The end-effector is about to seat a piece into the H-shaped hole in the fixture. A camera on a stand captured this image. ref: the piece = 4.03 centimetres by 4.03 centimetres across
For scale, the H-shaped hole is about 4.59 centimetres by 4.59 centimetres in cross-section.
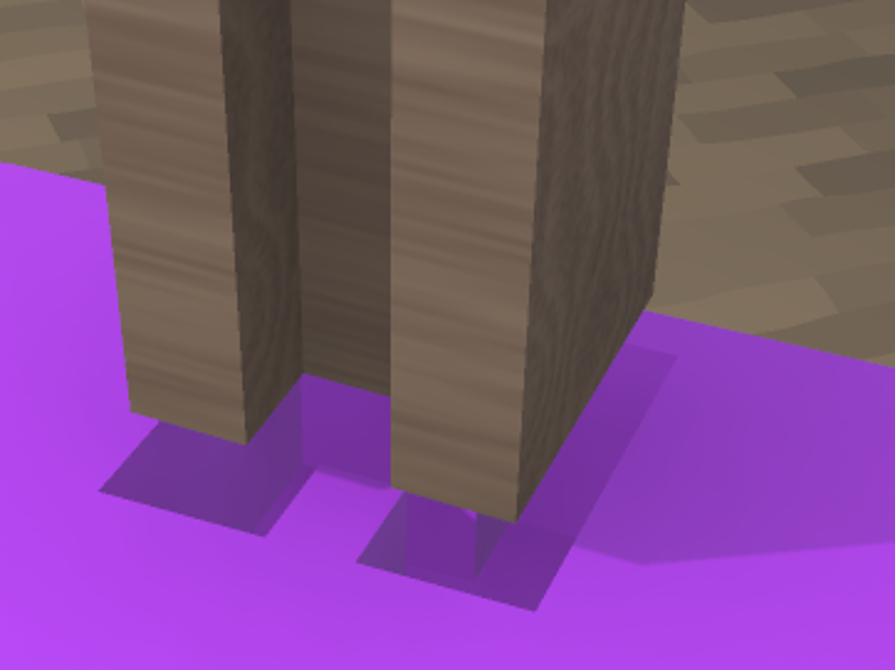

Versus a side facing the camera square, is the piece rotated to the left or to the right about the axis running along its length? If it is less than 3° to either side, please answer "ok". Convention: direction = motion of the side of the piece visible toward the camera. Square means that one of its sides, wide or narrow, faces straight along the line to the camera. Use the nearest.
Left

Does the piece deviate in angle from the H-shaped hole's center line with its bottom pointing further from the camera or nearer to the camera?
Further

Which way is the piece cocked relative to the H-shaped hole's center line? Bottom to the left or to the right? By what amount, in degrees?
Left, 0.1°

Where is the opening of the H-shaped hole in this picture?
(402, 420)

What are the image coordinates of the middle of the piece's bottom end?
(403, 350)

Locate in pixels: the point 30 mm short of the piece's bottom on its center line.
(404, 84)

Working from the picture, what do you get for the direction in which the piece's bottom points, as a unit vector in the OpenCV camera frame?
[-0.03, 0.73, 0.68]

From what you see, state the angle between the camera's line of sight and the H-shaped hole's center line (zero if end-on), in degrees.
54.0°

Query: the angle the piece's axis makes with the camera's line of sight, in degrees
53.6°

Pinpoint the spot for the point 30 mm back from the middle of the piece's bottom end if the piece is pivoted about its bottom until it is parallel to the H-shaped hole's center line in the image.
(404, 78)

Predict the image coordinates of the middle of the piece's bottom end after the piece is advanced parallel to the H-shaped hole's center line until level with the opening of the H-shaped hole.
(402, 413)

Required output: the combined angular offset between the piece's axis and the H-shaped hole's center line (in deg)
2.4°
